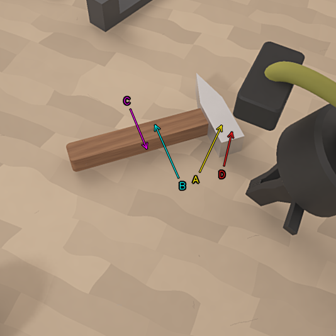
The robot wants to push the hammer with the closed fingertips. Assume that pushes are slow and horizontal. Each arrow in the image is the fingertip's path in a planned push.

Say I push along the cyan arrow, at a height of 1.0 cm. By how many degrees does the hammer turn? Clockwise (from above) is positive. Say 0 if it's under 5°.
28

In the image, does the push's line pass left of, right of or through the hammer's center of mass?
Left of it

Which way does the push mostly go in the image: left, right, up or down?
up
